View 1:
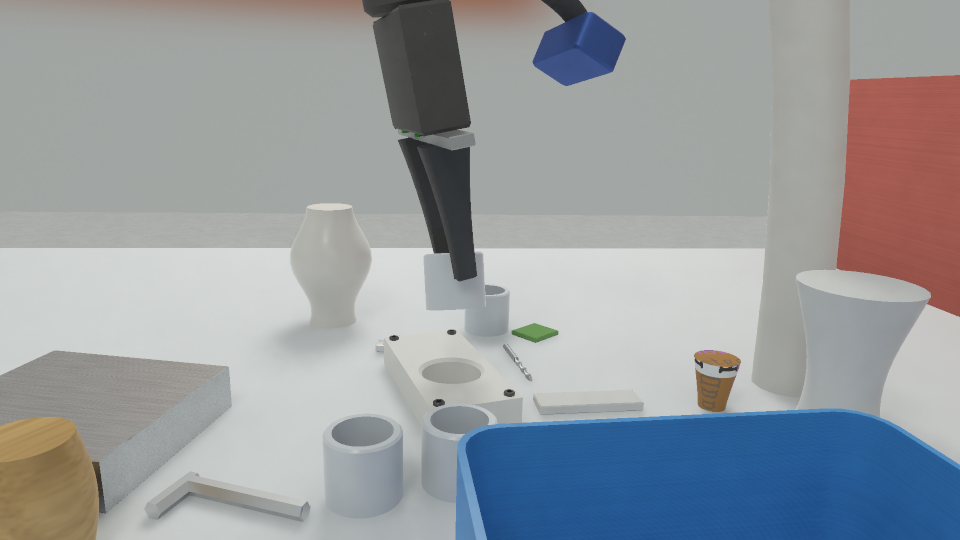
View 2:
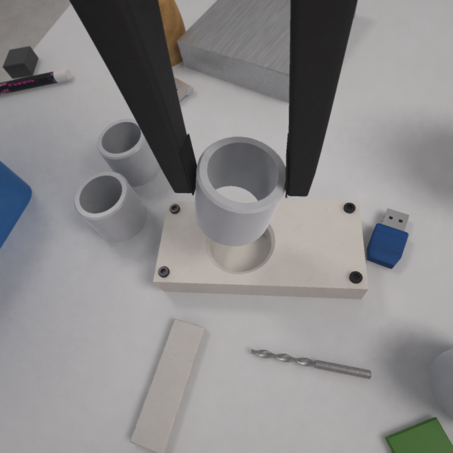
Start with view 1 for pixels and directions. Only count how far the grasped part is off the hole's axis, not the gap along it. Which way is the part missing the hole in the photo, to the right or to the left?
It's missing it to the right.
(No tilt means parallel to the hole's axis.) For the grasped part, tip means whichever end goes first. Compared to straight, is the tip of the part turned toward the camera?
Yes
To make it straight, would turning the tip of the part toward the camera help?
No
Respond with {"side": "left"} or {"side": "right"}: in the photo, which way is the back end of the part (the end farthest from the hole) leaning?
{"side": "left"}
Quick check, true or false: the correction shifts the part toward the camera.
True
